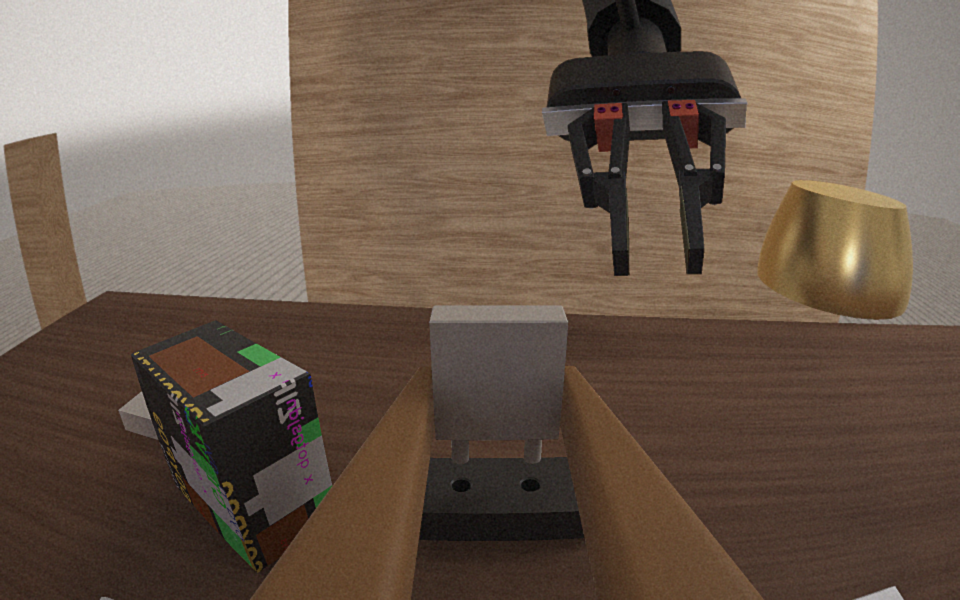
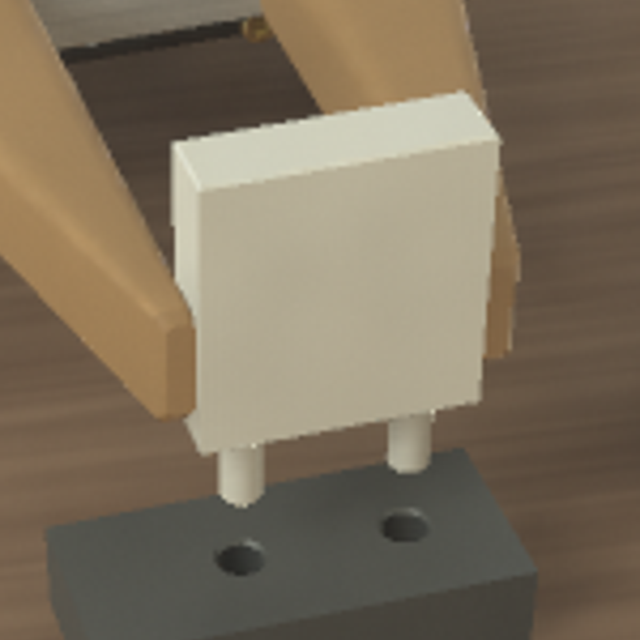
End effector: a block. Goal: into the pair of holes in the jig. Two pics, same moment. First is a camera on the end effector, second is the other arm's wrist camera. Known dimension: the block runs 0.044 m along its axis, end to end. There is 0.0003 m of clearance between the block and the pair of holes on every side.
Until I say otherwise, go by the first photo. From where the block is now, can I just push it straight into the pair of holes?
Yes. It's lined up and straight, so push it straight in.

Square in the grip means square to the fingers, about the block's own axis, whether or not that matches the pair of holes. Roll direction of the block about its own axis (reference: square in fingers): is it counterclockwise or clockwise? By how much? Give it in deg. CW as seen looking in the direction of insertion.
0.0°
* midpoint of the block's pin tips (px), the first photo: (496, 460)
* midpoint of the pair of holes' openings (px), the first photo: (495, 484)
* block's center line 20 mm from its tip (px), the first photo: (497, 399)
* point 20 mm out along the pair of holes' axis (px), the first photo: (496, 428)
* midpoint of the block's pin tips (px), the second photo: (324, 479)
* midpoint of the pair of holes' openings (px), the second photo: (322, 541)
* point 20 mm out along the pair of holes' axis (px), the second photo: (327, 400)
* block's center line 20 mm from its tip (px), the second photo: (329, 332)
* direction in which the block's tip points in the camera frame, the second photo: [0.06, 0.75, 0.66]
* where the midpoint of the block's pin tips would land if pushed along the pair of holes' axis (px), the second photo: (322, 541)
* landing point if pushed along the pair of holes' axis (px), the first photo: (495, 484)

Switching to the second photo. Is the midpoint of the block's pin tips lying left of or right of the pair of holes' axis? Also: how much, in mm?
0.0 mm
